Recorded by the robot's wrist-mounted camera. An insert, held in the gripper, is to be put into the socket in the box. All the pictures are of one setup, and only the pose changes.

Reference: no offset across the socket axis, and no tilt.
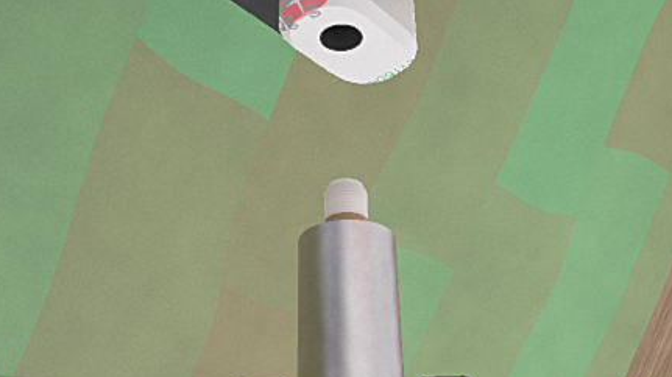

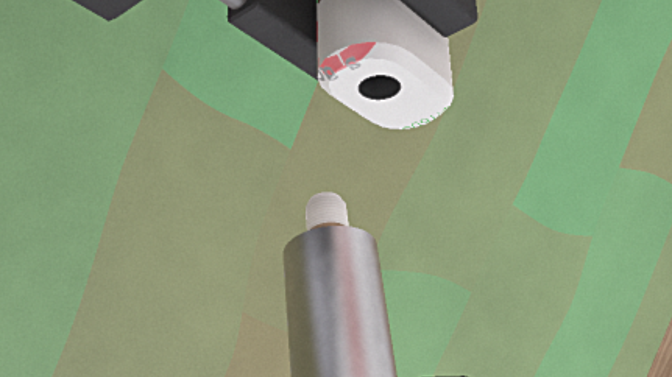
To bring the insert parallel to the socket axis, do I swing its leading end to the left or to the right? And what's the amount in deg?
5° right
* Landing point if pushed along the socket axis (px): (323, 89)
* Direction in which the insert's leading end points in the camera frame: [-0.11, -0.83, 0.54]

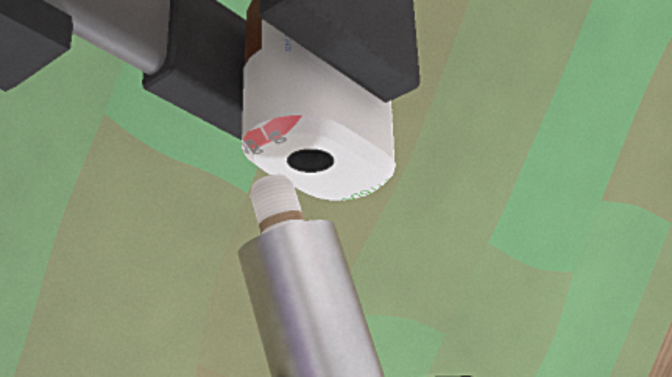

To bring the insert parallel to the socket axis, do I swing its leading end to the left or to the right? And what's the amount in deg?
16° right

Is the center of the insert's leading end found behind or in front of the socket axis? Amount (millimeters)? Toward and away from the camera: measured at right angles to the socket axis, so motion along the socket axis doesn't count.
3.7 mm in front
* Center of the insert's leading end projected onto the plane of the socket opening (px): (269, 147)
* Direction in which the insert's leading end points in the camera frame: [-0.30, -0.92, 0.27]

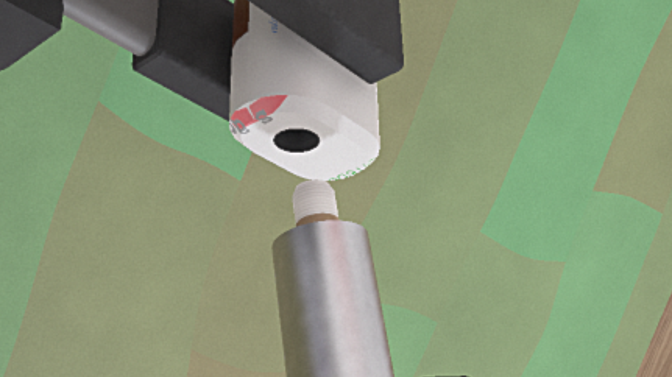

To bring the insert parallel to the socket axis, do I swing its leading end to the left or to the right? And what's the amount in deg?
7° right

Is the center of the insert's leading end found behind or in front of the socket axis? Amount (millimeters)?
0.2 mm behind
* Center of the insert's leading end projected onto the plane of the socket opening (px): (311, 141)
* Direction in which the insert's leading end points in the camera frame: [-0.15, -0.89, 0.43]

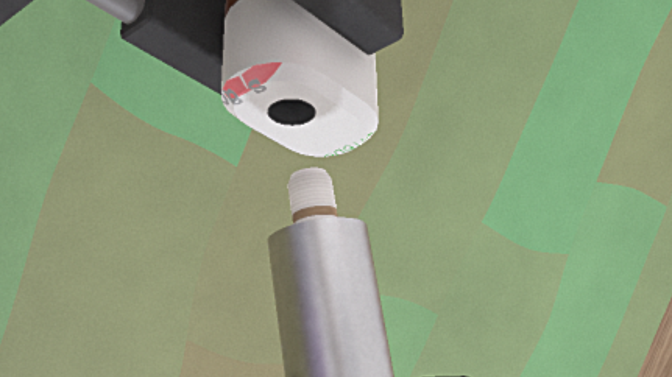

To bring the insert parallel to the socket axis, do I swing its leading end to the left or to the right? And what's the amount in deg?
8° right

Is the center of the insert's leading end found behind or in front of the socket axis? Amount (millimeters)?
1.1 mm behind
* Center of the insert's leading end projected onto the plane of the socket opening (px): (308, 116)
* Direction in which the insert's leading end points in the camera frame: [-0.16, -0.94, 0.29]

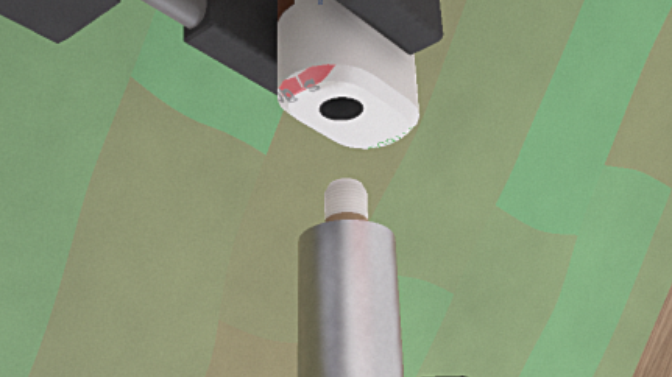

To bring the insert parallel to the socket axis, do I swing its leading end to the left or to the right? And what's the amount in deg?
0°

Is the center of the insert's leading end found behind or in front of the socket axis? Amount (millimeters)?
2.3 mm in front
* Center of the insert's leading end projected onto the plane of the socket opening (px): (342, 101)
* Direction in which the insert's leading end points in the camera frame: [-0.03, -0.90, 0.44]

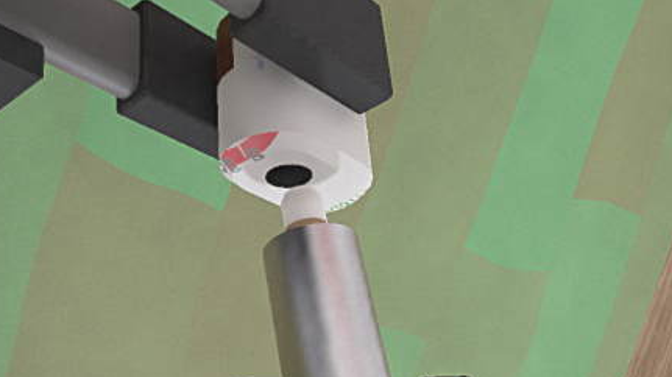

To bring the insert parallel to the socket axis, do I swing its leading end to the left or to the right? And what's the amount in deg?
6° right

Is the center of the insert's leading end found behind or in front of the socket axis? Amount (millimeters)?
1.7 mm behind
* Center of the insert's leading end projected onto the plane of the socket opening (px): (299, 181)
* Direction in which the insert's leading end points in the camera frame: [-0.20, -0.86, 0.46]

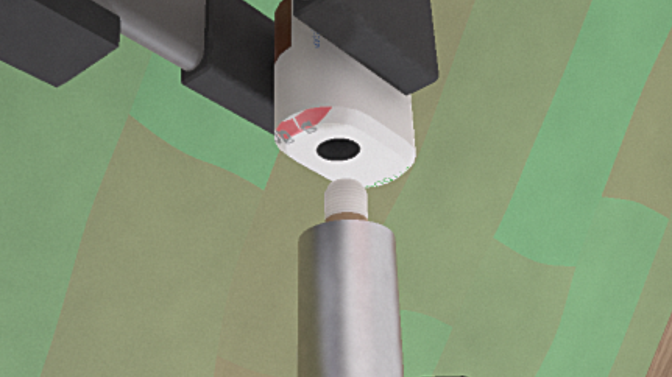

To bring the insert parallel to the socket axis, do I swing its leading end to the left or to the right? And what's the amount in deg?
1° left

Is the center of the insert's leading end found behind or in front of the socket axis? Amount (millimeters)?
5.5 mm in front
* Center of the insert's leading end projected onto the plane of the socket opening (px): (343, 131)
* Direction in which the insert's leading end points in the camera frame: [-0.03, -0.90, 0.44]
